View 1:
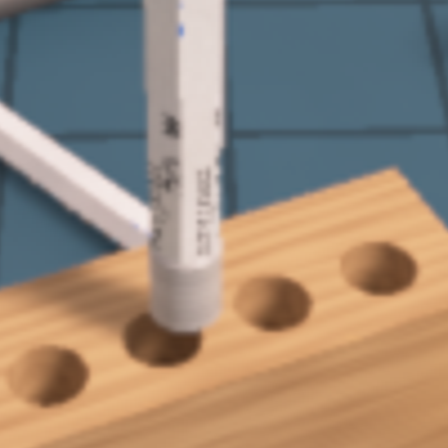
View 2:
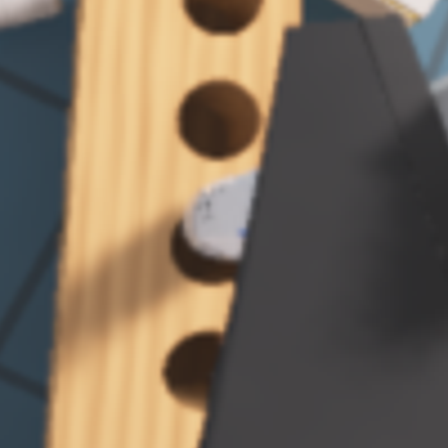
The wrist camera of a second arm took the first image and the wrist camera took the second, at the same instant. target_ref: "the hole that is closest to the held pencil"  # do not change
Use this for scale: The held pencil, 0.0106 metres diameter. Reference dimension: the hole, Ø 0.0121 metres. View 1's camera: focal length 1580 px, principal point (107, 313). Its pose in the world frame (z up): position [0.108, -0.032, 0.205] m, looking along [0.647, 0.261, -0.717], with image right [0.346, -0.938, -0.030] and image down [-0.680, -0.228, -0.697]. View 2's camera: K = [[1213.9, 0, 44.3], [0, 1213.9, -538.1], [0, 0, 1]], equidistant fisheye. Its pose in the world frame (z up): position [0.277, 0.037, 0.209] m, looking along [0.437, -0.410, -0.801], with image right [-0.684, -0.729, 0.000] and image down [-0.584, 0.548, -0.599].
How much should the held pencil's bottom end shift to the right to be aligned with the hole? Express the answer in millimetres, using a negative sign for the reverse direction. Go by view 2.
-0.6
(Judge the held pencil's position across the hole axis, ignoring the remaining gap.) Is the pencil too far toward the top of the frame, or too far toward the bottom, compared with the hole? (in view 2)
Too far toward the top
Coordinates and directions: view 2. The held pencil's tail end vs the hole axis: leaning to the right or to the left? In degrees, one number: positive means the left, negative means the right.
1
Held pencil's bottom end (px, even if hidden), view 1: (185, 311)
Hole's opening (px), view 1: (162, 338)
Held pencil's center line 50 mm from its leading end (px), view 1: (184, 27)
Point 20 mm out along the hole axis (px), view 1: (161, 240)
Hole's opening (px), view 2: (213, 245)
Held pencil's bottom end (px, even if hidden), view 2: (222, 219)
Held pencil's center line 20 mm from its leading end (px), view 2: (241, 216)
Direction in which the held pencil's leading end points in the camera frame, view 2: [0.02, 0.60, 0.80]
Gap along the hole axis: 4.7 mm
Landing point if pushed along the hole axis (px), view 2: (217, 220)
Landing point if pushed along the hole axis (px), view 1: (185, 332)
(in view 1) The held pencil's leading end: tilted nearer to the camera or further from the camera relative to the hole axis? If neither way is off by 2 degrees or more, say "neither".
neither
